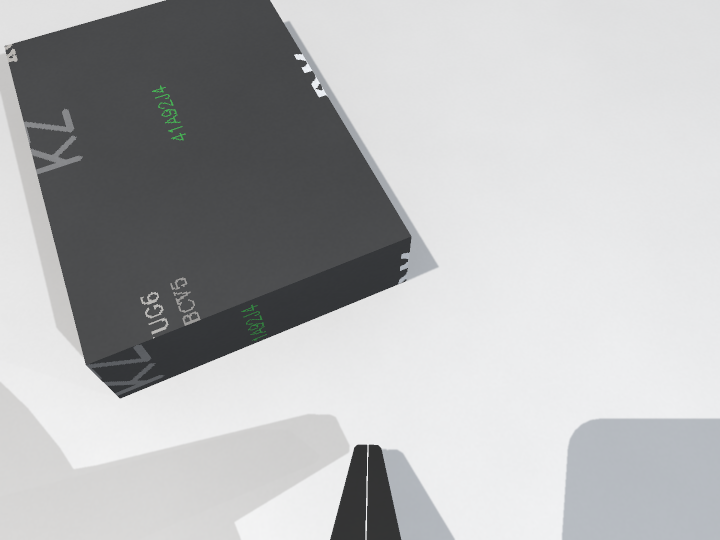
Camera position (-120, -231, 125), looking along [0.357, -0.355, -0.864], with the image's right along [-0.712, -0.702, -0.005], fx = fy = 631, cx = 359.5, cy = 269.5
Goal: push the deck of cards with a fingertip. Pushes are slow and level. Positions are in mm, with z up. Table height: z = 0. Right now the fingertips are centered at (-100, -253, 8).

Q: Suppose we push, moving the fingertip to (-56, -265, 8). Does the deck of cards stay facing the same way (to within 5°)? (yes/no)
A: yes

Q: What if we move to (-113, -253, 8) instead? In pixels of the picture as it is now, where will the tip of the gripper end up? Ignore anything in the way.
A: (421, 508)

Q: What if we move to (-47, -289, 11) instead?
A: (313, 173)

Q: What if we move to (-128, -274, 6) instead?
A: (558, 480)
